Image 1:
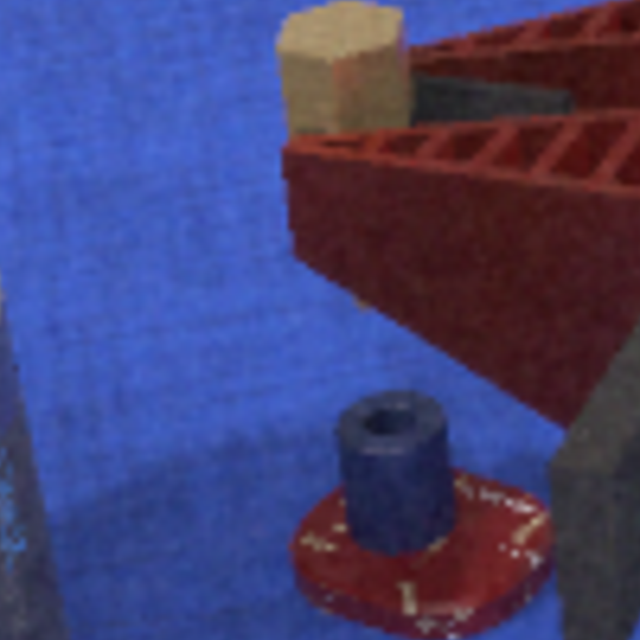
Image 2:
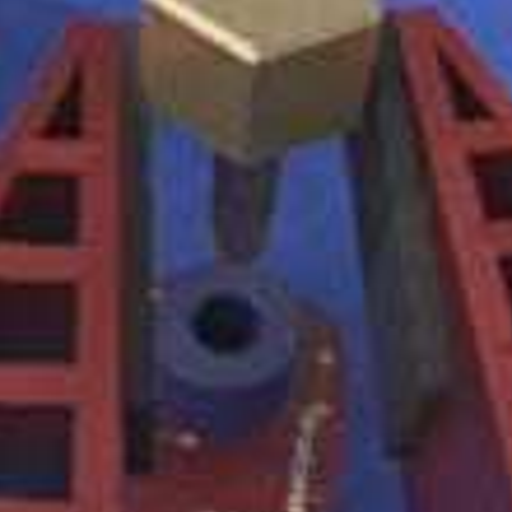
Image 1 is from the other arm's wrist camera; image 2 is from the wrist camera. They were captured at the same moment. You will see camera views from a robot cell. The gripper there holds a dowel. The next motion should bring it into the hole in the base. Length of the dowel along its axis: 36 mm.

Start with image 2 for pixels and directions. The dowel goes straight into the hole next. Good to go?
Yes. It's lined up and straight, so push it straight in.
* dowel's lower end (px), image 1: x=375, y=301
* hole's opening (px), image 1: x=389, y=419
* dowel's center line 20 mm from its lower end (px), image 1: x=356, y=152
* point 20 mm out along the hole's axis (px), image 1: x=371, y=277
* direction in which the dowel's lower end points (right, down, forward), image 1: [0.06, 0.92, 0.40]
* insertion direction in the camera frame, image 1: [0.06, 0.92, 0.40]
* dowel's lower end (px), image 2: x=237, y=240
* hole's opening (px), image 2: x=228, y=322
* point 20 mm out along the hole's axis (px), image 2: x=241, y=220
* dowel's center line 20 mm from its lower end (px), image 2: x=253, y=104
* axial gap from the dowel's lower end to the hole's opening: 16.9 mm
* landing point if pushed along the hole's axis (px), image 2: x=227, y=324
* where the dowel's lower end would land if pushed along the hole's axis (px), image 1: x=390, y=420
